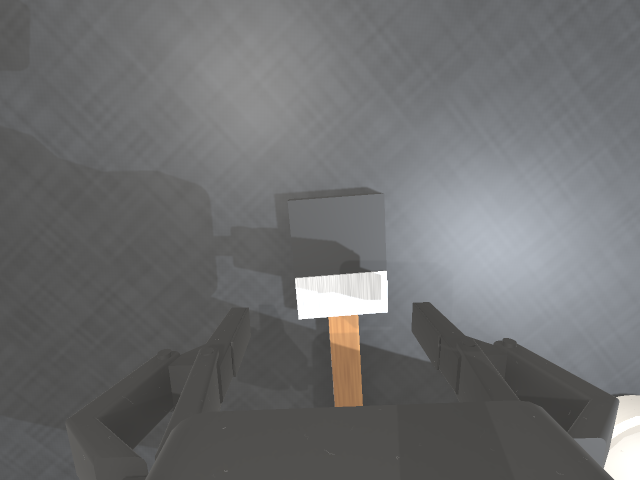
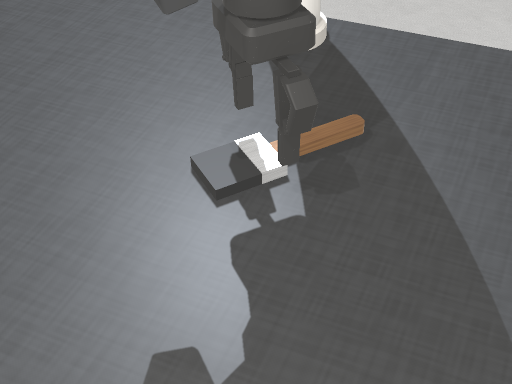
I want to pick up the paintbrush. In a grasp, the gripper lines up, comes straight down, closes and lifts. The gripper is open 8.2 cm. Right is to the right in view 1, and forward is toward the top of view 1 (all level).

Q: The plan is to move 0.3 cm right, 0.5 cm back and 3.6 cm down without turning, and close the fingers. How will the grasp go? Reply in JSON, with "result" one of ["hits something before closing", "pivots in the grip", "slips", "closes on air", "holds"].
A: {"result": "holds"}

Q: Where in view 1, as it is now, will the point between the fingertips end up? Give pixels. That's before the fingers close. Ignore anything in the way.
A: (331, 300)

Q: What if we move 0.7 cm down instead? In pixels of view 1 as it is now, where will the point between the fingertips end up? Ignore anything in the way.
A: (330, 313)

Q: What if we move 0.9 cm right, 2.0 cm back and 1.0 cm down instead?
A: (346, 345)

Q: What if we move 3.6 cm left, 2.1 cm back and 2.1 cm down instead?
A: (266, 337)

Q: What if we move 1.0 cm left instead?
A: (312, 319)

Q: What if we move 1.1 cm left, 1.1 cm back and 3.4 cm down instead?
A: (309, 310)

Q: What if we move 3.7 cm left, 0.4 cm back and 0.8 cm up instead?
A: (254, 335)

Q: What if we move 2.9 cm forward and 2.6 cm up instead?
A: (336, 283)
